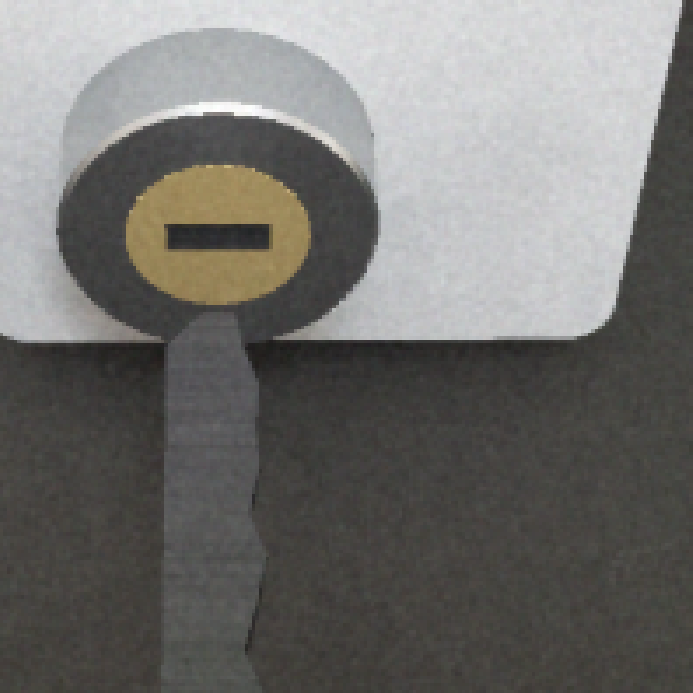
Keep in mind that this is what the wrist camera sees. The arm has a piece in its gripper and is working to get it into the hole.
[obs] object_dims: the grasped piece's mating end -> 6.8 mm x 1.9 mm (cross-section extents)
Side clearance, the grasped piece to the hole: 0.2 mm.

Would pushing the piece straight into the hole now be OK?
Yes. It's lined up and straight, so push it straight in.
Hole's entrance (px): x=218, y=236
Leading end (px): x=218, y=322
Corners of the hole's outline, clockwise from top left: x=165, y=224, x=271, y=223, x=270, y=249, x=166, y=250
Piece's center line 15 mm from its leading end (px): x=219, y=495
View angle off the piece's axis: 45°
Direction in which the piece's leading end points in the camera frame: [0.00, -0.83, 0.57]
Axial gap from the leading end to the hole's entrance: 8.0 mm
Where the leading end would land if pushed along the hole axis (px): x=218, y=238
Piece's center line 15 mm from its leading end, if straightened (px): x=219, y=495
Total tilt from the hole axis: 0°
